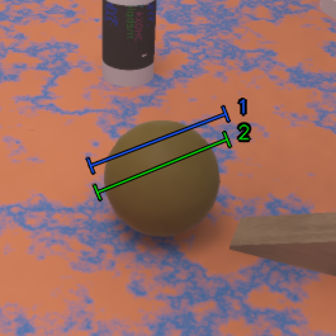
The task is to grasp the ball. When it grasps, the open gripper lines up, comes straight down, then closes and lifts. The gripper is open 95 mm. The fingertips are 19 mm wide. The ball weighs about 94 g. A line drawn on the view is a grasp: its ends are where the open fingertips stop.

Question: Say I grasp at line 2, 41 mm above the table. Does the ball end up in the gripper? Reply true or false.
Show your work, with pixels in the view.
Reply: Open fingertips: (97, 192) and (227, 139)
Way in: clear.
The fingers overlap it by 25 mm from their tips.
Width at the pads: 63 mm
Once gripped, the pads press on it about 10° from head-on.
Weight: about 94 g
Center of mass: (161, 177), 0 mm horizontally from the middle of where it's gripped
The pads can hold that.
Answer: true
